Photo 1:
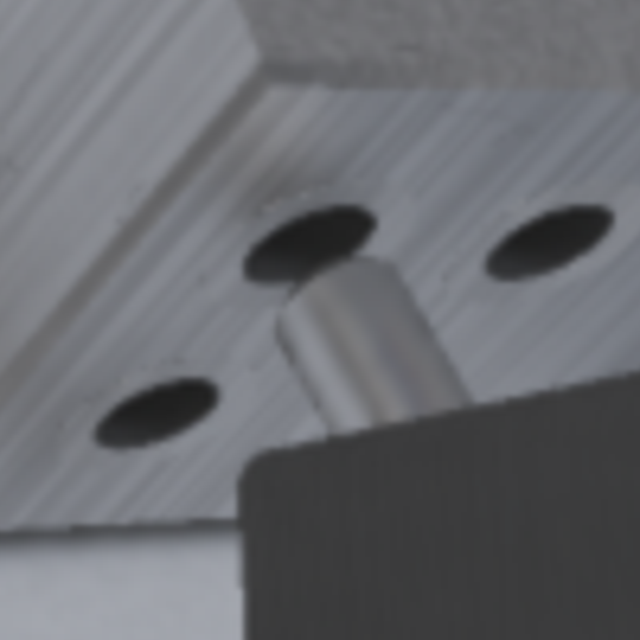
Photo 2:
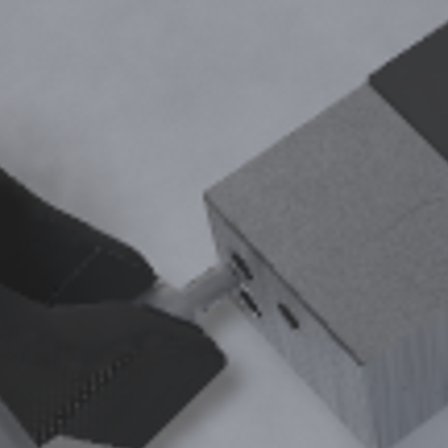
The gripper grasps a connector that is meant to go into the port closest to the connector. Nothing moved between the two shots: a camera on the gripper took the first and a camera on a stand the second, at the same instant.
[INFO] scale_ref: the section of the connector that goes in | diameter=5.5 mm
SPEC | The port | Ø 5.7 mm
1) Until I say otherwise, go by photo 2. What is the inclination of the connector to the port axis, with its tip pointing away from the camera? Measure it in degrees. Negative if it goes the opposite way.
8
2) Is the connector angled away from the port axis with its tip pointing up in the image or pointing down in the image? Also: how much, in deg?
Down, 1 degree
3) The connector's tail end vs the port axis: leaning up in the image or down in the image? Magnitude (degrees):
Up, 1 degree
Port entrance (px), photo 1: [309, 245]
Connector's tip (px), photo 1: [327, 288]
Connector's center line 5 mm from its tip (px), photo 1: [383, 385]
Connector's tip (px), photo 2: [232, 273]
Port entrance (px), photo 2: [242, 266]
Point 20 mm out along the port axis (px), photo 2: [142, 336]
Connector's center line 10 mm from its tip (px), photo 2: [184, 306]
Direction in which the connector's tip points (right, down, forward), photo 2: [0.72, -0.56, 0.41]
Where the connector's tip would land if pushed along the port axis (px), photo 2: [242, 266]
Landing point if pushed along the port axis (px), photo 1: [309, 244]
